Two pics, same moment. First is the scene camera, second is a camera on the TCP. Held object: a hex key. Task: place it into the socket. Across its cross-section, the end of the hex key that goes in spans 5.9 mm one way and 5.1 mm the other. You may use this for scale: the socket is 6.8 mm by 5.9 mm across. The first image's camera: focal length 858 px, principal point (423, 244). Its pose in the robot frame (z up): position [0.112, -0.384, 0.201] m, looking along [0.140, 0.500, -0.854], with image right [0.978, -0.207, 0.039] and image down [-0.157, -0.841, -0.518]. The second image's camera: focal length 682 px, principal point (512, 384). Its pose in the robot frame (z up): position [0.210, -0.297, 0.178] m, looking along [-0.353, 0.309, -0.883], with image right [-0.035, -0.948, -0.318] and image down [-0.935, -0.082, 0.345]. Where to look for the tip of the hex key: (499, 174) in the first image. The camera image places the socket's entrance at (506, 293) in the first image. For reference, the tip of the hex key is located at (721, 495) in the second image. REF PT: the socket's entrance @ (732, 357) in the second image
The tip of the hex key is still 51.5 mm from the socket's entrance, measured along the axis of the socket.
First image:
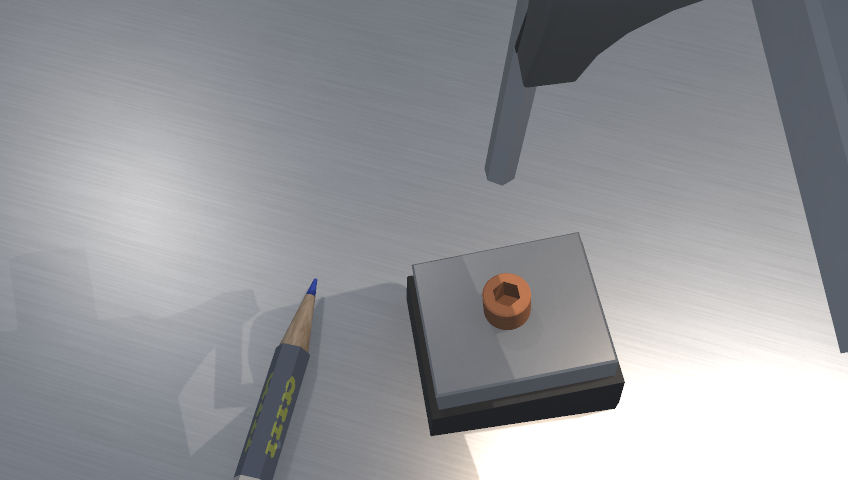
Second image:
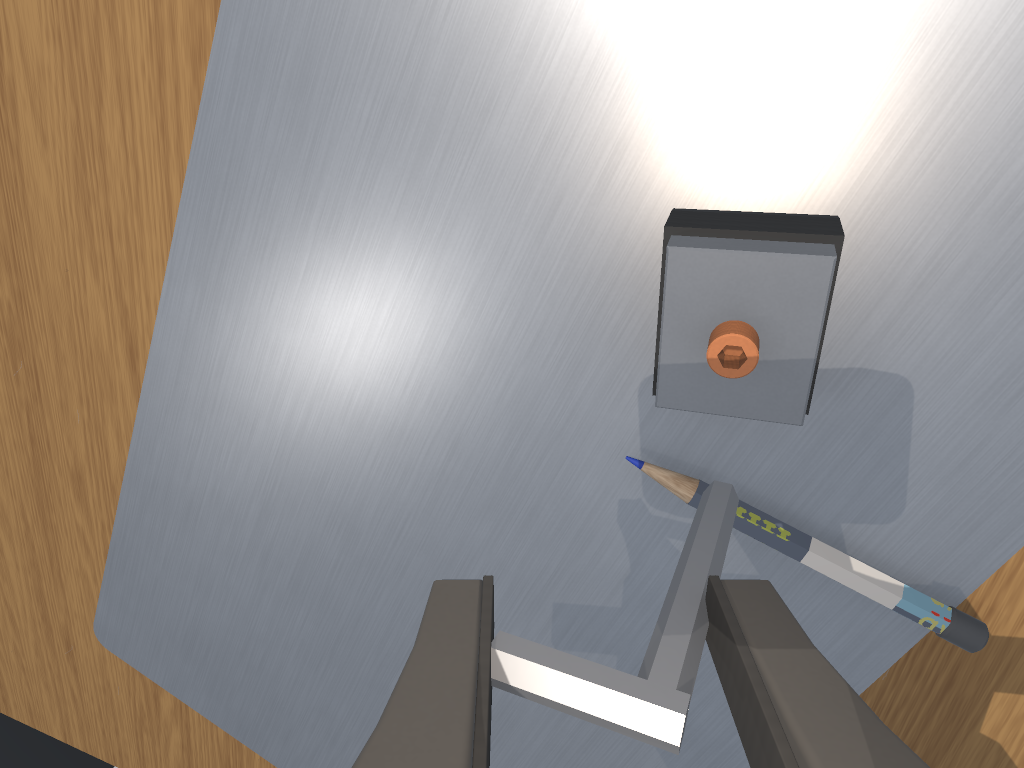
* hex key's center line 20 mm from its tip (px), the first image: (516, 96)
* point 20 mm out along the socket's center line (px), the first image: (504, 253)
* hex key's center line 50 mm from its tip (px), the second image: (660, 698)
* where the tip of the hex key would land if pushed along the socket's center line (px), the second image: (735, 359)
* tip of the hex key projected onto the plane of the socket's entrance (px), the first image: (504, 297)

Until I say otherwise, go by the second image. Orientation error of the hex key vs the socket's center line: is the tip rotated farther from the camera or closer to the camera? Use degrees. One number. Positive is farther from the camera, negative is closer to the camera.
11.2

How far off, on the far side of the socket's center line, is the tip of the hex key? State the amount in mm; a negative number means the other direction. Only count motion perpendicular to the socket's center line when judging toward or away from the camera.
0.6

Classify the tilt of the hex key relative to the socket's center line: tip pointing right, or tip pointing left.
right

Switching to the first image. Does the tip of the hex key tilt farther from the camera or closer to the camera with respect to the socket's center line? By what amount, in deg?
closer, 6.8°

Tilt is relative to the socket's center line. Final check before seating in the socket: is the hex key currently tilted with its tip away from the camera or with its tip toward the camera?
It is tilted with its tip 6.8° toward the camera.
